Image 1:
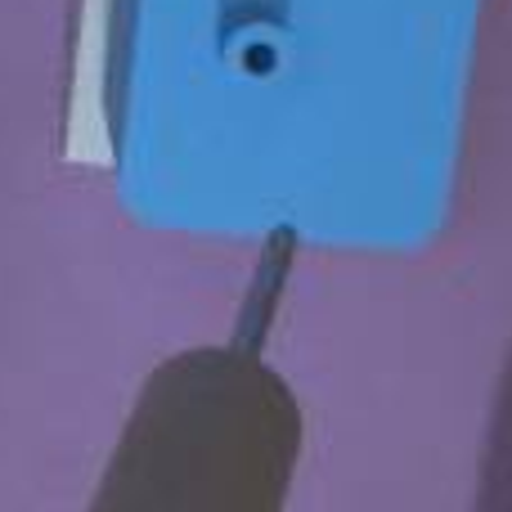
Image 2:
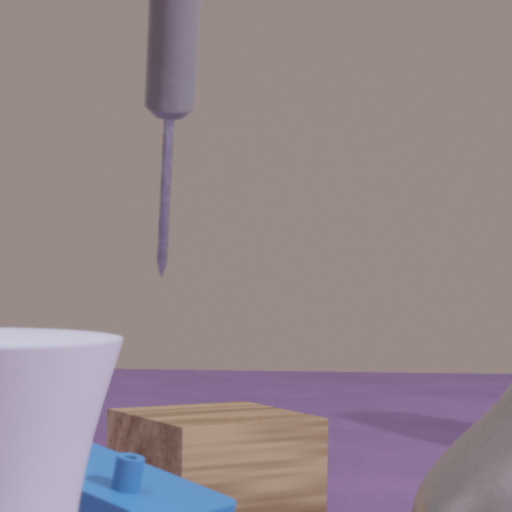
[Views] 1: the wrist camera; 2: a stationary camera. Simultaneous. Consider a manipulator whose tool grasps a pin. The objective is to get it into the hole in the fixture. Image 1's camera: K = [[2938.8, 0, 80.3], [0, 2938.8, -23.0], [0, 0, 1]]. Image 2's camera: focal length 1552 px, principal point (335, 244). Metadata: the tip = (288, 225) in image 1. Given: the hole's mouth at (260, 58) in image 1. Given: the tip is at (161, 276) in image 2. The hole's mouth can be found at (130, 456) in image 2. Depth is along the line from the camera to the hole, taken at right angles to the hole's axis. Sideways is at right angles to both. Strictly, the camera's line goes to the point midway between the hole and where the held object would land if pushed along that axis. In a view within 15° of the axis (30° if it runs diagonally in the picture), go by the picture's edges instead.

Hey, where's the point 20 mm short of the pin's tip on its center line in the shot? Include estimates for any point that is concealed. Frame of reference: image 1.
(253, 324)
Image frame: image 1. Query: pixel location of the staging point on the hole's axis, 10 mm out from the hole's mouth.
(273, 90)
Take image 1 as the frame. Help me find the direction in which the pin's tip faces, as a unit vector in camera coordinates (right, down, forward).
[0.18, -0.24, 0.95]
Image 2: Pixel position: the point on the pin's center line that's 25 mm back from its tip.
(166, 163)
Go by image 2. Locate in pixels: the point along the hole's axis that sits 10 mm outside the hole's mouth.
(138, 412)
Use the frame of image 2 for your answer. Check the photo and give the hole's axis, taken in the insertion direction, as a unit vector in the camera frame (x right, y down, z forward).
[-0.18, 0.98, 0.12]
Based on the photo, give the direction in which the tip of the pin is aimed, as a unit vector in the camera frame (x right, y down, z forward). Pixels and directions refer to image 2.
[-0.08, 0.94, 0.33]
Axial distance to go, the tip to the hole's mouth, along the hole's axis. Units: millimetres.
40.5 mm
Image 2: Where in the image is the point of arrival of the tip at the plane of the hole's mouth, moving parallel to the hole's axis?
(130, 460)
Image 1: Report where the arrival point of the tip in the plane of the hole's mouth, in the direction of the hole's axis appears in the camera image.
(231, 76)
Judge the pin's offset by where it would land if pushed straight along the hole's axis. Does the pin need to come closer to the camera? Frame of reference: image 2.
No.
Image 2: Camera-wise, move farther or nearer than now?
Farther
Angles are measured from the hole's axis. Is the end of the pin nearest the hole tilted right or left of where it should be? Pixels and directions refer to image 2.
right
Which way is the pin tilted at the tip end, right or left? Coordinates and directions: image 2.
Right
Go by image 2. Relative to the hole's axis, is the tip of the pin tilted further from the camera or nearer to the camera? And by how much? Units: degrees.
12° further
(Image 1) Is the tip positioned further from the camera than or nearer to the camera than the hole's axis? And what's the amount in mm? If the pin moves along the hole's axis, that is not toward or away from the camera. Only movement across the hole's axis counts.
0.5 mm further
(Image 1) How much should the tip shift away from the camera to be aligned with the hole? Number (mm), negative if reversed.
-0.5
